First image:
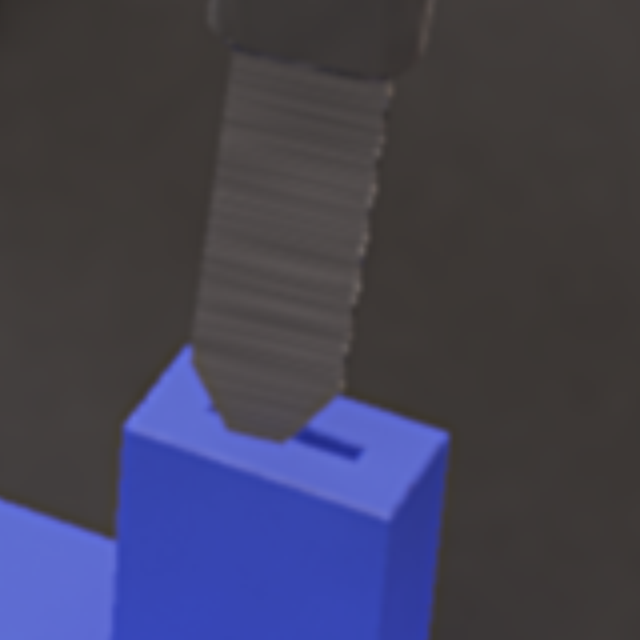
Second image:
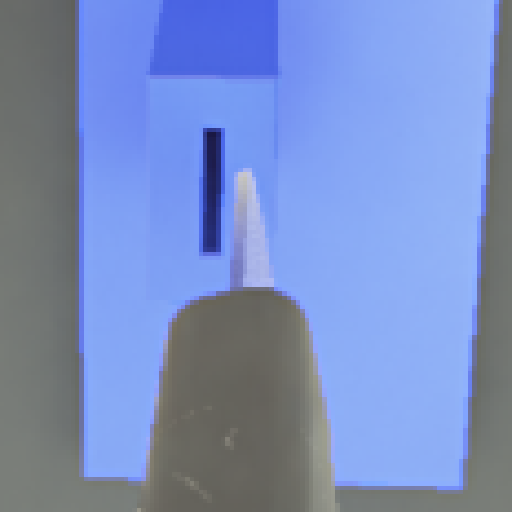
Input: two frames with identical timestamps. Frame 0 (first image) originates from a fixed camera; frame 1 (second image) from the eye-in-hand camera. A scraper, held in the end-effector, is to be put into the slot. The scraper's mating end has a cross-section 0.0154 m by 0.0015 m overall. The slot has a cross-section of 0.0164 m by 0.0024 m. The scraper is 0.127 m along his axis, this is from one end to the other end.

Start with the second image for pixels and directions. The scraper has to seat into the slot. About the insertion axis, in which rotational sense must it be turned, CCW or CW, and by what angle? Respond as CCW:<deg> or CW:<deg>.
CW:12
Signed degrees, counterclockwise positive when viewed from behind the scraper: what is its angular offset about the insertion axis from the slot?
+12
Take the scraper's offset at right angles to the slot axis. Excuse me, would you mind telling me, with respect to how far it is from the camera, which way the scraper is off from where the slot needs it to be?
Too far from the camera
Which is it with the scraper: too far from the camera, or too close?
Too far from the camera, 1.1 mm.
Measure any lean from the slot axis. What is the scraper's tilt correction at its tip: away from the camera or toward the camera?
The tip needs 3° toward the camera.
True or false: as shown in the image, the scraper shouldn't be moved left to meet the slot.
False
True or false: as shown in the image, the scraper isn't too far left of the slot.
True
